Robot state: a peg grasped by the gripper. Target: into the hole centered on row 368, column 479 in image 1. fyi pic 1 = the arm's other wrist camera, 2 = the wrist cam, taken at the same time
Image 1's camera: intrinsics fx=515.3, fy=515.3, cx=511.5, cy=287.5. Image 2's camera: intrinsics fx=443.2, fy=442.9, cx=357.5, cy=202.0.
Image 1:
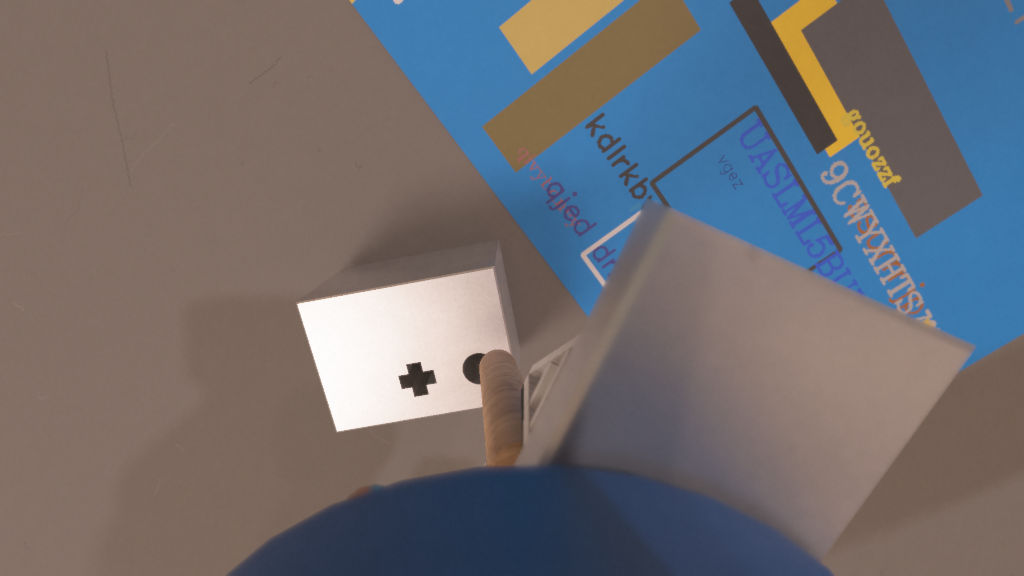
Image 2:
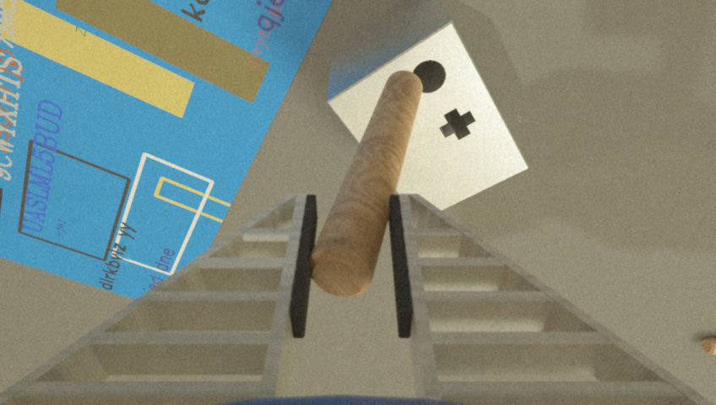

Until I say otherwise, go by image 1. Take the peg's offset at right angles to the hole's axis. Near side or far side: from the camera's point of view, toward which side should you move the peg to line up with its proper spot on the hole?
Far side
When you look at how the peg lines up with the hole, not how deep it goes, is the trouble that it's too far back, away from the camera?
No
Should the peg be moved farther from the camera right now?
Yes
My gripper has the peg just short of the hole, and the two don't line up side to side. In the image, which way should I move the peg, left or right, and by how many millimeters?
Left, 5.4 mm
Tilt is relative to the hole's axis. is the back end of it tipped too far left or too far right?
right
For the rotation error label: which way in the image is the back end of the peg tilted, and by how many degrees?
Right, 3°
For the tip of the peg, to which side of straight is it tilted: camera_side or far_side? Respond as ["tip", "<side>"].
["tip", "far_side"]
